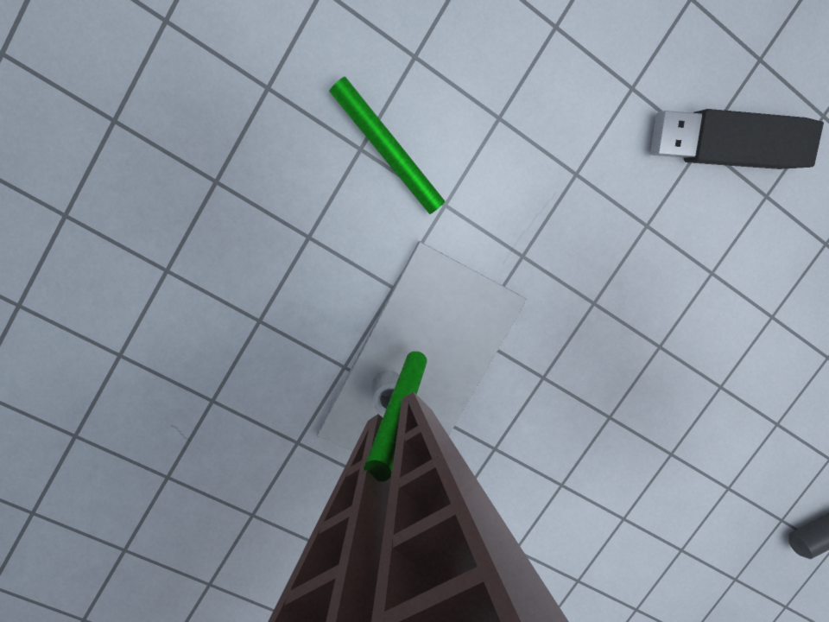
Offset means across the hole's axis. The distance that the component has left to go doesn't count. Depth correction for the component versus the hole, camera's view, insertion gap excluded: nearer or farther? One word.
farther
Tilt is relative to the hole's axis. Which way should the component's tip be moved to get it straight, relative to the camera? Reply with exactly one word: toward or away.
away
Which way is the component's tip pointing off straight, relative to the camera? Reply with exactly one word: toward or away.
toward
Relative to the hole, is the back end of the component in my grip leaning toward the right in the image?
No
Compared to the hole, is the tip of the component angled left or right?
Right.
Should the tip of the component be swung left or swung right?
It should be swung left.
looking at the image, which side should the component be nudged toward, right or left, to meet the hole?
left
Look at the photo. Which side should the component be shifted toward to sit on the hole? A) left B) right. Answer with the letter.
A
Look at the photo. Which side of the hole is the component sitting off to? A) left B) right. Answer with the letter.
B
